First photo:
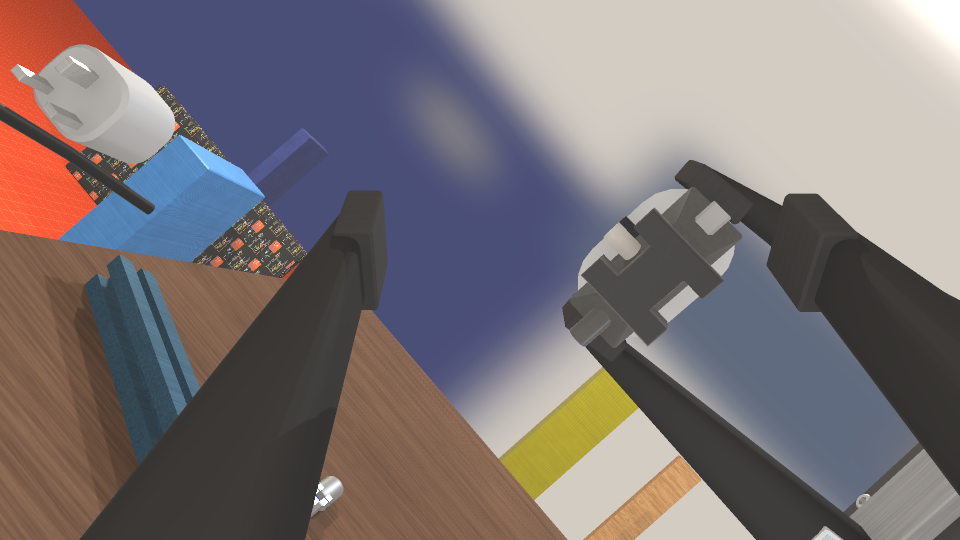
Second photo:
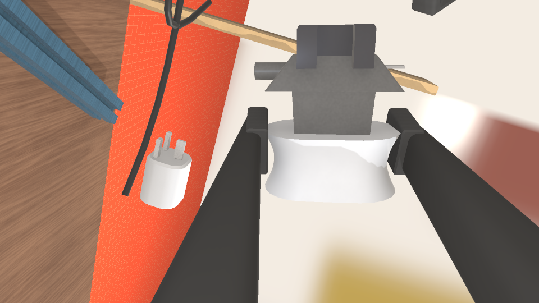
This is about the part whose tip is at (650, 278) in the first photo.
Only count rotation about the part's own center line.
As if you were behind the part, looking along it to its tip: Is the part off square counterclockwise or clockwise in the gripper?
Counterclockwise
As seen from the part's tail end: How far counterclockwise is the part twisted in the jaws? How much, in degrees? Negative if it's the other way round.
+7
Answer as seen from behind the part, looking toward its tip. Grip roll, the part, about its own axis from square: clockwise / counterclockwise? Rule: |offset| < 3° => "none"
Counterclockwise
